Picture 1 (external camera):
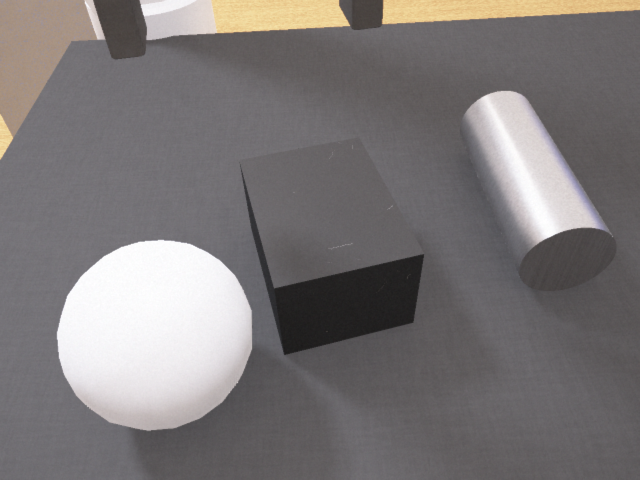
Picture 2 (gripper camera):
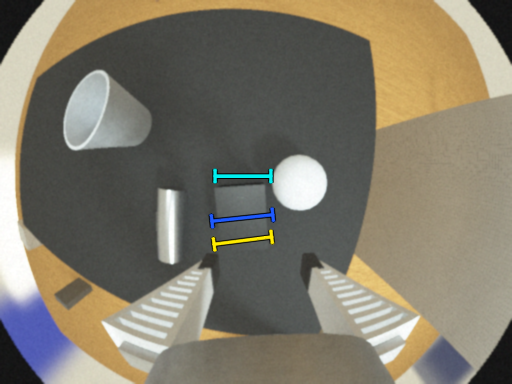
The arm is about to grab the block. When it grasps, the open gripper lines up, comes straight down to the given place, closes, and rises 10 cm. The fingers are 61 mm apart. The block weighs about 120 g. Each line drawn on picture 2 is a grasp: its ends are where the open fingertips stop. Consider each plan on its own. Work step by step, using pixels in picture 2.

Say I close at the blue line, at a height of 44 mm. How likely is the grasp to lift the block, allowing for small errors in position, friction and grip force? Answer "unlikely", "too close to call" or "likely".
Open fingertips: (211, 221) and (272, 214)
Way in: clear.
Between the pads: nothing. They close 5 mm short of it.
Answer: unlikely

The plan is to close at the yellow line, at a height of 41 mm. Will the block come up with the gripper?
Open fingertips: (214, 244) and (271, 236)
Way in: clear.
Between the pads: nothing. They close 2 mm short of it.
Answer: No.
